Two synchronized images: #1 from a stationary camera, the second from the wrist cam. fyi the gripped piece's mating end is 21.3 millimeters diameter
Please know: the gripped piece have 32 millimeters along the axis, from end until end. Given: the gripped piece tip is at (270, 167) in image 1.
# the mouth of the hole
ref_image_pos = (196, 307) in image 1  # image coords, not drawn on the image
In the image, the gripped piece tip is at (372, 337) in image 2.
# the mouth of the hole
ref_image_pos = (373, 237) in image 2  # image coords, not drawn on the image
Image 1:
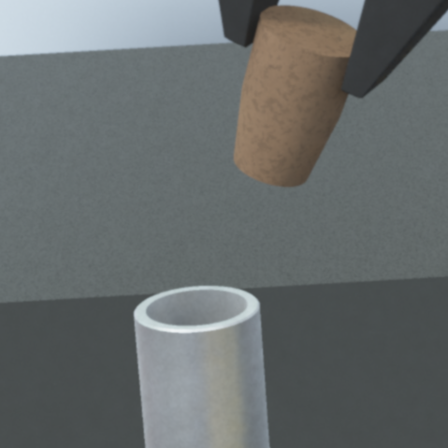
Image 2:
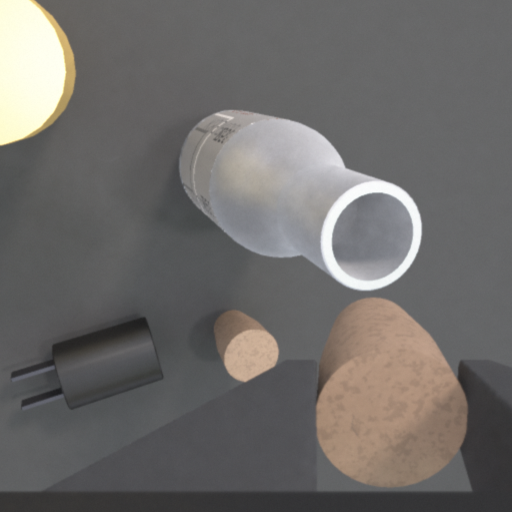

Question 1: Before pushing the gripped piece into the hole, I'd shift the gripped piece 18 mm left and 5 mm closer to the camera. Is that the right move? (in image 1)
Not yet. Tilt the gripped piece's rear end 19° left and 10° farther from the camera, pivoting on its leading end. Then make that move, and push it straight in.
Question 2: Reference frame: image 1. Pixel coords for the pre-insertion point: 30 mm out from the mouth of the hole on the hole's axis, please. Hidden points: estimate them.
(186, 172)
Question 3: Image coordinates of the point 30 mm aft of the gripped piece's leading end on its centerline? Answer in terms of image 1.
(310, 41)
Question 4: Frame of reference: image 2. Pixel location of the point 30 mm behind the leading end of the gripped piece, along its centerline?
(389, 411)
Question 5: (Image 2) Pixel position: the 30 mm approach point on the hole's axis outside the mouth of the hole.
(441, 272)
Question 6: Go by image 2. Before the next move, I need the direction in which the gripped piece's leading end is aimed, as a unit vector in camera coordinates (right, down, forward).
[0.00, -0.24, 0.97]
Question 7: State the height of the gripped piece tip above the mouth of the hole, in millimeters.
28 mm
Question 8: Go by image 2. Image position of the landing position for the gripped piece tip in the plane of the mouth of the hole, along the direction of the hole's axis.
(319, 293)
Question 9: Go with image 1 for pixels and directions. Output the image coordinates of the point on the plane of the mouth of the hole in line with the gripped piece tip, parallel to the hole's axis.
(279, 292)
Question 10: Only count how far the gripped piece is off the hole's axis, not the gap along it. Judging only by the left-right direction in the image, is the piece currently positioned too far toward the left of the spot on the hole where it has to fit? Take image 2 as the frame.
Yes
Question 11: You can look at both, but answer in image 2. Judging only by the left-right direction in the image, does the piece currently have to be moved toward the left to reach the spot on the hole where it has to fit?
No
